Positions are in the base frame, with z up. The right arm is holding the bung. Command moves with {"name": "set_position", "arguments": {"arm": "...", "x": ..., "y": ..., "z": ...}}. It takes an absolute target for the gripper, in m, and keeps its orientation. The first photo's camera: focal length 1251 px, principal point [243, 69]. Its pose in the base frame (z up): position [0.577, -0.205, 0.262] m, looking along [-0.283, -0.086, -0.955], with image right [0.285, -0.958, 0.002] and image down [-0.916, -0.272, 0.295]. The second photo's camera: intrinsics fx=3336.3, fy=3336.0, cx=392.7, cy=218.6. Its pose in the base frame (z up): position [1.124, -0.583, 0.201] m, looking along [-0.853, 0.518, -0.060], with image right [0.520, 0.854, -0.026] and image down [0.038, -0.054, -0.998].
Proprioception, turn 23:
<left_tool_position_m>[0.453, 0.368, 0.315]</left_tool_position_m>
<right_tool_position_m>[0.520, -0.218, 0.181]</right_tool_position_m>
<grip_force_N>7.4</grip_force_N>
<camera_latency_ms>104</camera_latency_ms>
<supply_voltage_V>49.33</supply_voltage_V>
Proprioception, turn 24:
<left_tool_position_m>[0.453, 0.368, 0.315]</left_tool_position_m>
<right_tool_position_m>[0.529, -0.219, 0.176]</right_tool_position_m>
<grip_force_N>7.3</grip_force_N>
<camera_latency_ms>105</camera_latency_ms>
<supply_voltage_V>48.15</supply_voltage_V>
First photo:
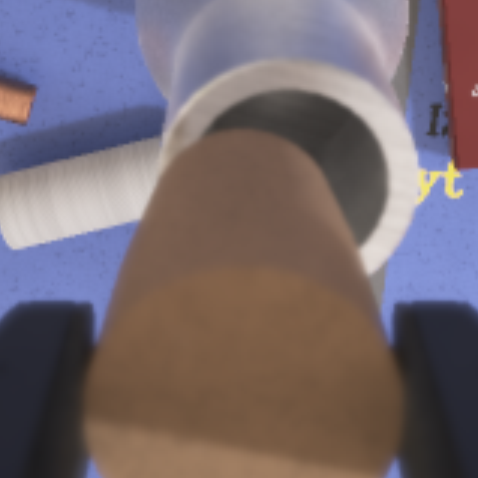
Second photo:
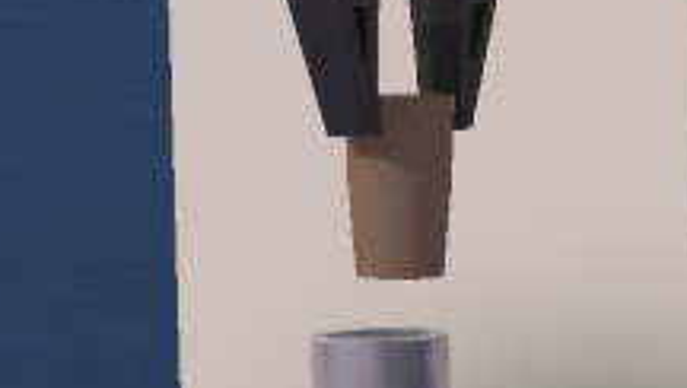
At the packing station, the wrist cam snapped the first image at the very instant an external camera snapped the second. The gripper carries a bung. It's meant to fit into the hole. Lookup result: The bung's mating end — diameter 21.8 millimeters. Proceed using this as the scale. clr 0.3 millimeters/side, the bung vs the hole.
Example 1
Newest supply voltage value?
48.15 V
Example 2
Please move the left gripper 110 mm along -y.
{"name": "set_position", "arguments": {"arm": "left", "x": 0.453, "y": 0.258, "z": 0.315}}
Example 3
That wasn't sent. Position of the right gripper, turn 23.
[0.520, -0.218, 0.181]
